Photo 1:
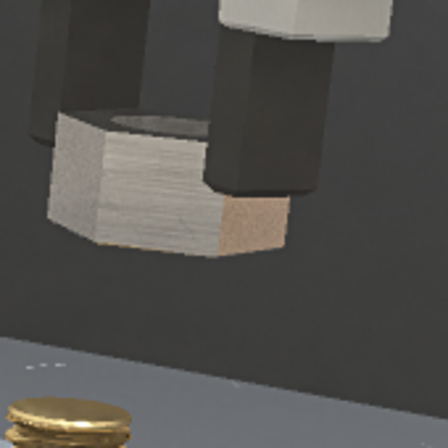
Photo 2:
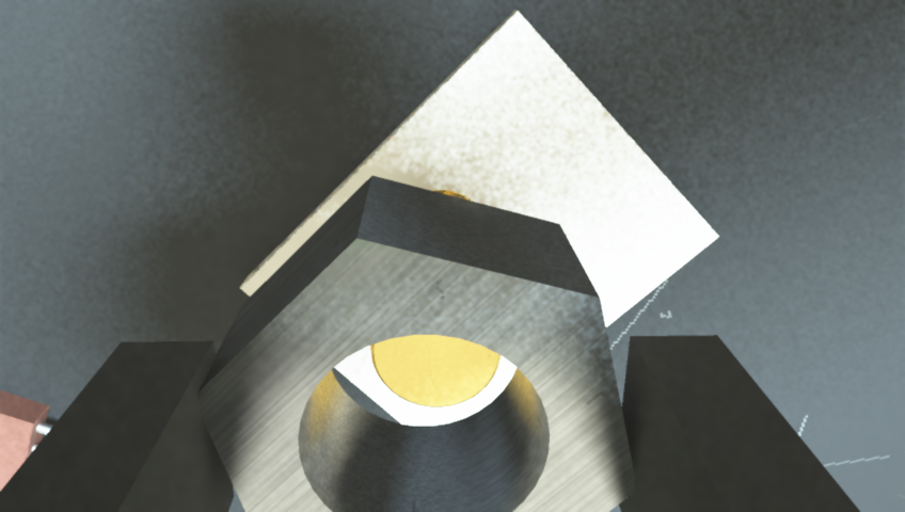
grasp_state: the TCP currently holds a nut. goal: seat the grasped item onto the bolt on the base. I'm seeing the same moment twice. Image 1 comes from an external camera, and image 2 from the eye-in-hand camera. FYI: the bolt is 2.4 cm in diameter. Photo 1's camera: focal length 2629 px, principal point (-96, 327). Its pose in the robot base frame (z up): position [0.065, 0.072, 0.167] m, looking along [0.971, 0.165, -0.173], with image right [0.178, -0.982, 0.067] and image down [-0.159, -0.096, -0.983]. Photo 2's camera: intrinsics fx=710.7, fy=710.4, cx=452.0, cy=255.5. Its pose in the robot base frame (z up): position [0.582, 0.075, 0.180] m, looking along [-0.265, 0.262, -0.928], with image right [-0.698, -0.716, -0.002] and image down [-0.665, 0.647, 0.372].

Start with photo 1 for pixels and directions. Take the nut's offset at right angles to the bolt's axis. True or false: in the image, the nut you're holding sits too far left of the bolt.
False
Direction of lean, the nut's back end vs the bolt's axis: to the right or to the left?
right
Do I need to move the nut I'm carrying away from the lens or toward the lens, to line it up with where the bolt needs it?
I need to move it toward the lens.
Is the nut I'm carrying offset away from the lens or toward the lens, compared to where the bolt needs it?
It's offset away from the lens.
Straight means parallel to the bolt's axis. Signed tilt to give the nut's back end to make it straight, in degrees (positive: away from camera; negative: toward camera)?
+2°
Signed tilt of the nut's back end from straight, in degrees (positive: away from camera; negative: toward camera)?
-2°
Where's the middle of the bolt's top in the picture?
(70, 409)
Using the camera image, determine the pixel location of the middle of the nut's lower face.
(164, 234)
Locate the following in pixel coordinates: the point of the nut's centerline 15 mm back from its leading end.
(173, 154)
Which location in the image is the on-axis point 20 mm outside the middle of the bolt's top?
(78, 302)
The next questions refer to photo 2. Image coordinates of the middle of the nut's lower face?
(424, 343)
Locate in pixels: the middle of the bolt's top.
(436, 353)
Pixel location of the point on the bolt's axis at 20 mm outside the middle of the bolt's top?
(432, 420)
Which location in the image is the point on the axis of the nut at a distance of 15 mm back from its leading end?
(424, 413)
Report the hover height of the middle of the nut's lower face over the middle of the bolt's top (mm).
32.1
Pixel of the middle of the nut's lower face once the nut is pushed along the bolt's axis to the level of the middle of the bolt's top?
(431, 248)
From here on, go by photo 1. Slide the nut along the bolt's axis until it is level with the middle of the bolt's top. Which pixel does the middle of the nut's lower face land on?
(150, 402)
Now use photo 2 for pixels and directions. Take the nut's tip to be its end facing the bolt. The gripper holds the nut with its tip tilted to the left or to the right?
The tip is tilted to the left.
